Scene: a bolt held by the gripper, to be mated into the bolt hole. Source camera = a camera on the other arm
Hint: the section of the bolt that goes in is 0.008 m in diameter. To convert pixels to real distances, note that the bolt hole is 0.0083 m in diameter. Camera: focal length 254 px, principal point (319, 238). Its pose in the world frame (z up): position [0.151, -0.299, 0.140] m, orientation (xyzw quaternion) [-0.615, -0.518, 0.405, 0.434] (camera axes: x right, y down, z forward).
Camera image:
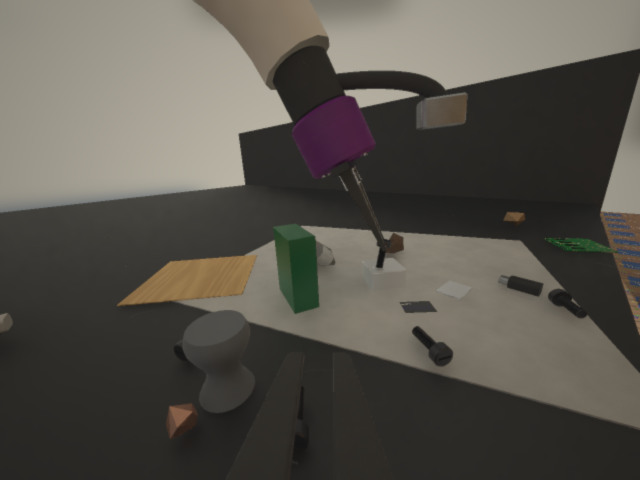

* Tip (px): (379, 267)
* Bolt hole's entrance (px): (379, 266)
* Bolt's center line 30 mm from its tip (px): (384, 241)
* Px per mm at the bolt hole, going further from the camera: 0.4
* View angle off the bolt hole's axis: 67°
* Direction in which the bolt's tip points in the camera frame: [-0.12, 0.96, 0.24]
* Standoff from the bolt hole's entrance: 2.1 mm
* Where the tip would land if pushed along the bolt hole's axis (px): (379, 269)
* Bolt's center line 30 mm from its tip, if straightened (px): (379, 241)

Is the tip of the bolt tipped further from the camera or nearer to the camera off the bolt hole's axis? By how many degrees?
Nearer, 5°

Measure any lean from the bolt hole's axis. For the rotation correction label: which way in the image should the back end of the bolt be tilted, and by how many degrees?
Left, 9°

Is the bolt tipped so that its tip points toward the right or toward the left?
Its tip points toward the left.

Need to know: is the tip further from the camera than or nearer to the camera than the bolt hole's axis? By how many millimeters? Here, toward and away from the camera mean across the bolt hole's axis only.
Hard to tell from this view: somewhere between 15.0 mm nearer and 3.0 mm nearer. A closer look or another angle would help.

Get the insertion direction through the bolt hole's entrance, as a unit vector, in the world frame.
[0.00, 0.00, -1.00]

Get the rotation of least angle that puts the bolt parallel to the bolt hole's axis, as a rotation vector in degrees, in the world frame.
[10, 2, 0]

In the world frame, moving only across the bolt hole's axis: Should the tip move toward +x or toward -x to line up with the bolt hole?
-x
